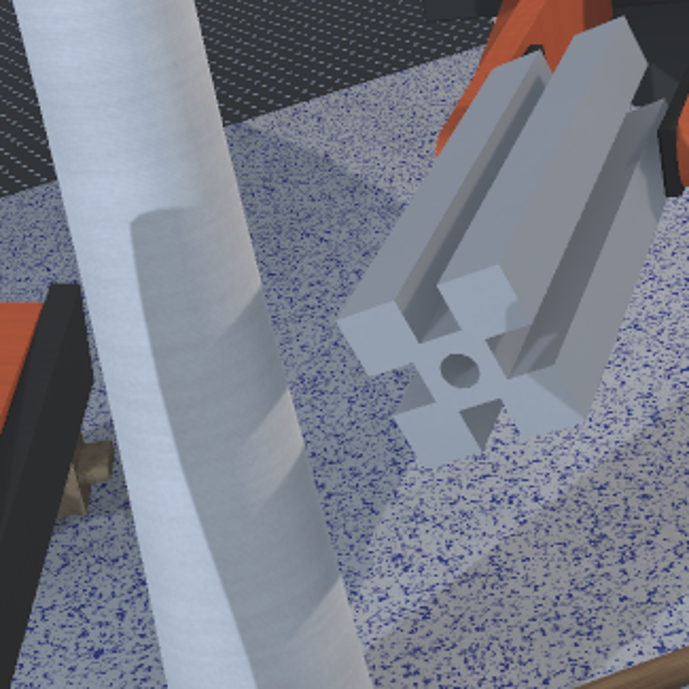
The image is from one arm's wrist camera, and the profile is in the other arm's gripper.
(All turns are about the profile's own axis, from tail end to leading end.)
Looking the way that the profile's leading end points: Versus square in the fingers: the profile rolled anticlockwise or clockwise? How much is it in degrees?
clockwise, 18 degrees

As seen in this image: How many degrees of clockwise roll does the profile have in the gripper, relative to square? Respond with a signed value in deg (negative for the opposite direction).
-18

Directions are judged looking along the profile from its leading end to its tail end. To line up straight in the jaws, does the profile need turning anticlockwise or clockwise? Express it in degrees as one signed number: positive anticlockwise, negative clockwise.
-18
